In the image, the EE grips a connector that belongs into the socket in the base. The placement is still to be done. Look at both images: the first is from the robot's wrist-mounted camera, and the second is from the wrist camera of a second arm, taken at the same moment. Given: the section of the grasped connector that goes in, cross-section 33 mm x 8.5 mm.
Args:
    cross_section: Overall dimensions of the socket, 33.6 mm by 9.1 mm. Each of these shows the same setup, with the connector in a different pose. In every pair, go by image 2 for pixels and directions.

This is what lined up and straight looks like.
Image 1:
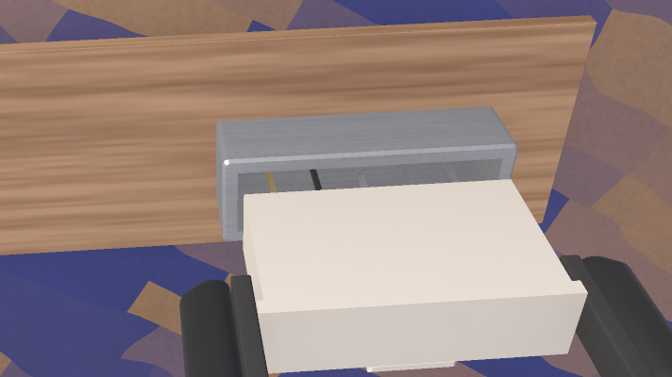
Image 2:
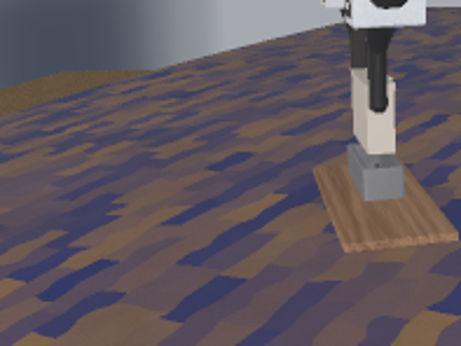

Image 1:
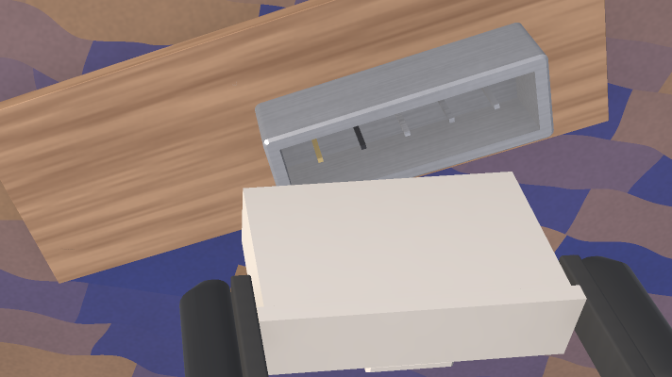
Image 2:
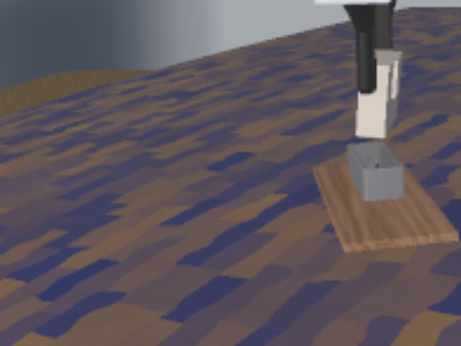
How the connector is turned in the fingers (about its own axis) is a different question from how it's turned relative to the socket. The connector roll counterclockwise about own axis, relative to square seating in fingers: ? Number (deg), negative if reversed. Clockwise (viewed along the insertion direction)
0
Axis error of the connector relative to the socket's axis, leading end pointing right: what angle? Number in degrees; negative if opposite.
-5
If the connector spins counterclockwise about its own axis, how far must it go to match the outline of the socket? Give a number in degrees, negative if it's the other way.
17
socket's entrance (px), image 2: (374, 154)

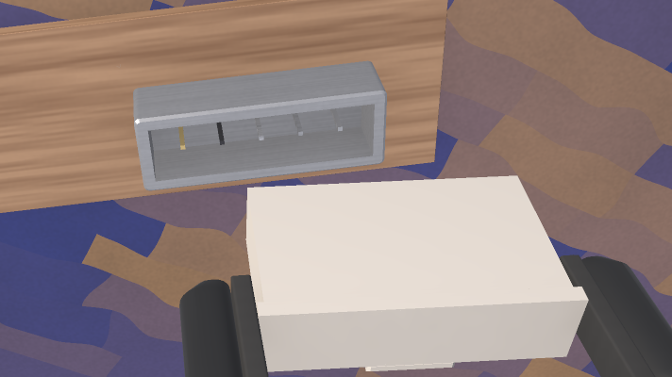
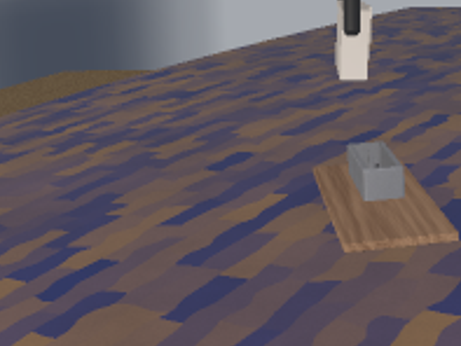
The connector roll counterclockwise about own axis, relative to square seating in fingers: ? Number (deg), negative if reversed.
0
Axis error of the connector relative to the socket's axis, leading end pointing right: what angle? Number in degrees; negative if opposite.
-4
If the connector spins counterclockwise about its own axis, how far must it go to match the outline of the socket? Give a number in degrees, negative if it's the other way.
4
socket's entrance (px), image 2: (374, 154)

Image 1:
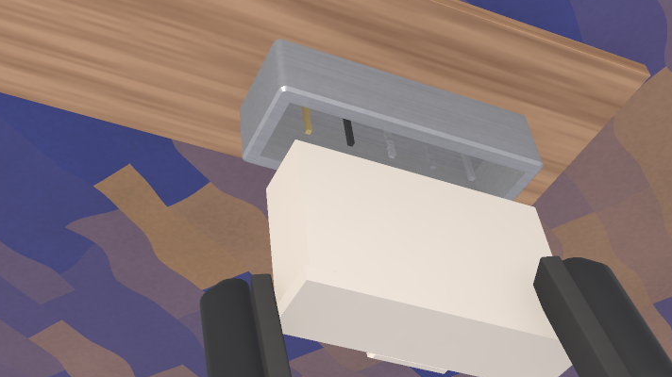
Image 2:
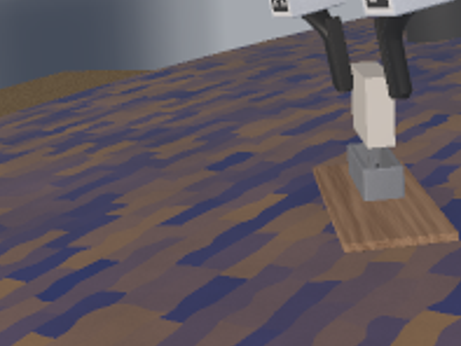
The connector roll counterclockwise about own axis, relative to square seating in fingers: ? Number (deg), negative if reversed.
-21
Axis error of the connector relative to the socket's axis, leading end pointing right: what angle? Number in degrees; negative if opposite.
0
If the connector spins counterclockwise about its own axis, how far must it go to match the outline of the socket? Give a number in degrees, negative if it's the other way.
0
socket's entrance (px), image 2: (374, 154)
